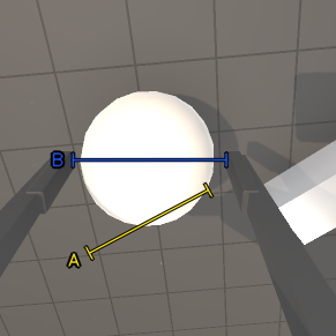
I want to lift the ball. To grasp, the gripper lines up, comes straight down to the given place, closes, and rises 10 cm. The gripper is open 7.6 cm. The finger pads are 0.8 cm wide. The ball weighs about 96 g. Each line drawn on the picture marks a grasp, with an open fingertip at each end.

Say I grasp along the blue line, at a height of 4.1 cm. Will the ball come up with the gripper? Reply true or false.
true
